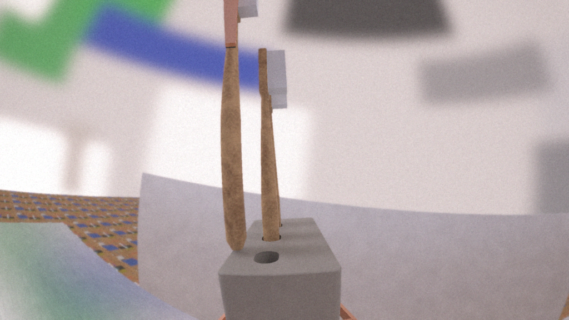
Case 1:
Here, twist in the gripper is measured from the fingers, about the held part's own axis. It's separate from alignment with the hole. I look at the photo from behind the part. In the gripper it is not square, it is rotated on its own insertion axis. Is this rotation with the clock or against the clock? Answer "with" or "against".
with
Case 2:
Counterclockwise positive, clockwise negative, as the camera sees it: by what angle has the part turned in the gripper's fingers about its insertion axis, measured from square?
-11°
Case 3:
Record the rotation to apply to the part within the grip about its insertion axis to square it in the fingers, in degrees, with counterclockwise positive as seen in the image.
+11°
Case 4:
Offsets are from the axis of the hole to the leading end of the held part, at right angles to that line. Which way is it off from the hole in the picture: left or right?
Left
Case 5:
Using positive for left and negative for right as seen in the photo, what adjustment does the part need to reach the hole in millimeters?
-11 mm
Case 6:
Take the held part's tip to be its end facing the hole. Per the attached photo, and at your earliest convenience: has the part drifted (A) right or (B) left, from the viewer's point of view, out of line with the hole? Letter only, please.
B
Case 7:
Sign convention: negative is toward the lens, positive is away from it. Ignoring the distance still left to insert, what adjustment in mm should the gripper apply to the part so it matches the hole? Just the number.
-8
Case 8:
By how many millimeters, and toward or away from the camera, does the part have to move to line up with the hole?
8 mm toward the camera.
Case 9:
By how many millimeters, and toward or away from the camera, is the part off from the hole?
8 mm away from the camera.
